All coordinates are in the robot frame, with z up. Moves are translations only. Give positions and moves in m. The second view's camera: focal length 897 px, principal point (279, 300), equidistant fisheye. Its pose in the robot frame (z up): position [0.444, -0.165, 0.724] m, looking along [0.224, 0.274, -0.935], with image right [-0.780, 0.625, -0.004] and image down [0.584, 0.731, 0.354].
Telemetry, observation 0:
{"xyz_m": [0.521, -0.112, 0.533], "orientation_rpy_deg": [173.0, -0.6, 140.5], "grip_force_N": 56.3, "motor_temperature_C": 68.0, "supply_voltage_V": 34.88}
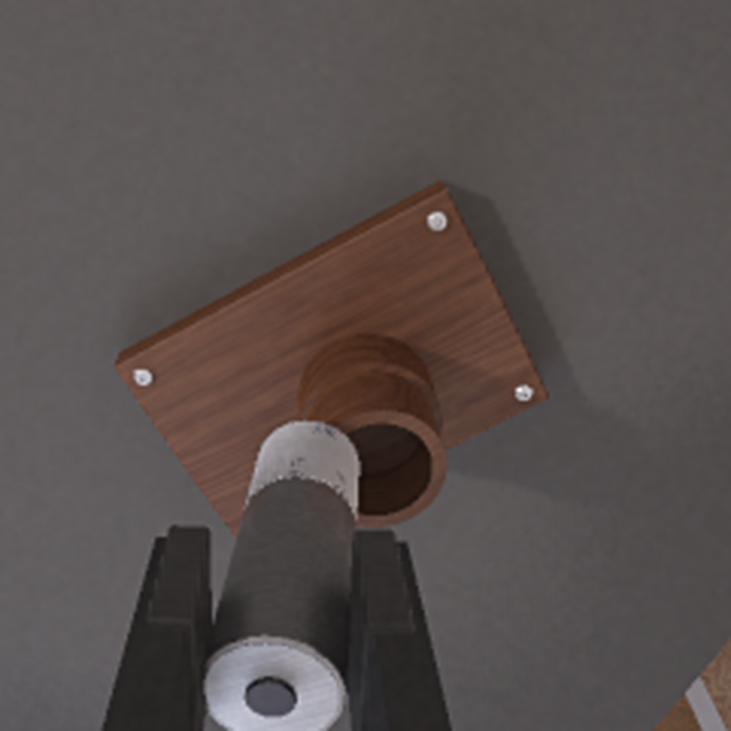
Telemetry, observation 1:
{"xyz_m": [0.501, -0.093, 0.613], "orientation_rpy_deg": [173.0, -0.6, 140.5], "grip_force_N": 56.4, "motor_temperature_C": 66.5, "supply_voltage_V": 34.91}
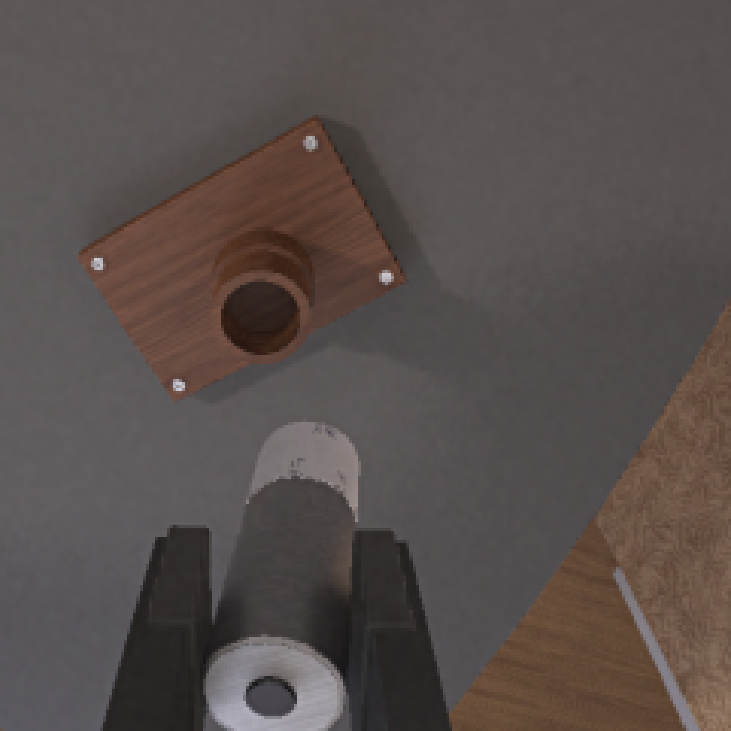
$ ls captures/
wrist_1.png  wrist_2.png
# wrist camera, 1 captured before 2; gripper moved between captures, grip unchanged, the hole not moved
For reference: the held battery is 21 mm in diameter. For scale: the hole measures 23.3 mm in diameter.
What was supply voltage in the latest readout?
34.91 V
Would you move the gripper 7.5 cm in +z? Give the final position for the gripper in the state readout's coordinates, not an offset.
[0.501, -0.093, 0.688]
